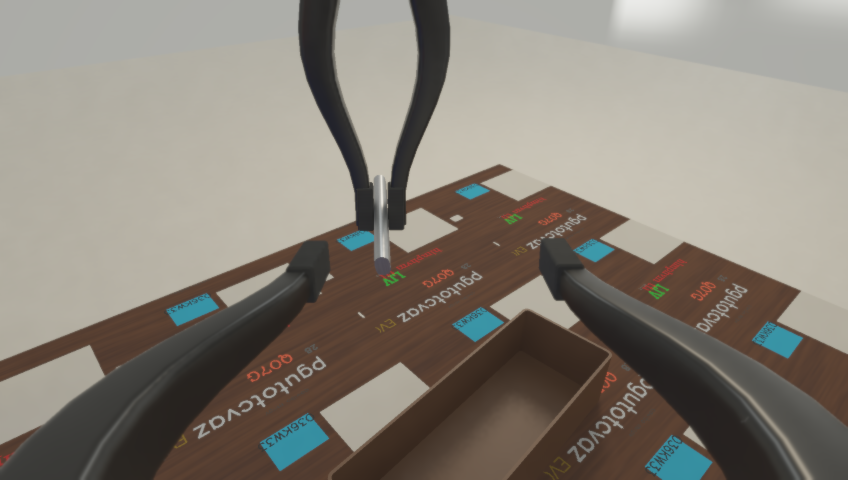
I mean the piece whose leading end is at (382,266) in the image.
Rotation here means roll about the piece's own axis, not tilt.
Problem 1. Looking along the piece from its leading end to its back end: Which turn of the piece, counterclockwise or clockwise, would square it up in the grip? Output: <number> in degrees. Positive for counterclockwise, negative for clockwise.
-9.6
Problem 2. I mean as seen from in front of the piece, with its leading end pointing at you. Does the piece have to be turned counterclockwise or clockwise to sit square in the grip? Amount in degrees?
clockwise, 9.6 degrees
